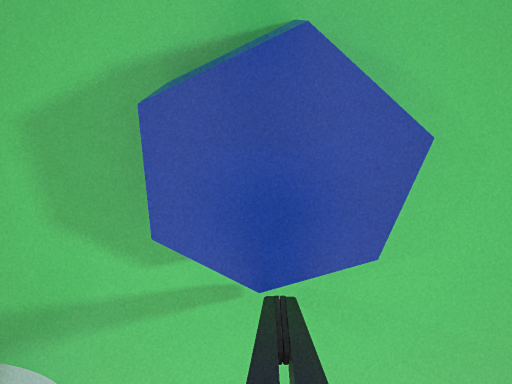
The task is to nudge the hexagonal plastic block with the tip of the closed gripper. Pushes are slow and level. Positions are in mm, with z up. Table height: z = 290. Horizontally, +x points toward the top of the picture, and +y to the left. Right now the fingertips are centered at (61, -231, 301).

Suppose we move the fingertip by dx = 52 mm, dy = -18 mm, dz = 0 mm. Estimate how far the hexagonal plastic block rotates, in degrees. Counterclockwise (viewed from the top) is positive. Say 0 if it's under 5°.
19

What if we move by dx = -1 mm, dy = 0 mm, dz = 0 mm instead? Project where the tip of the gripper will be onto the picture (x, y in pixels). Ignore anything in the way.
(279, 303)
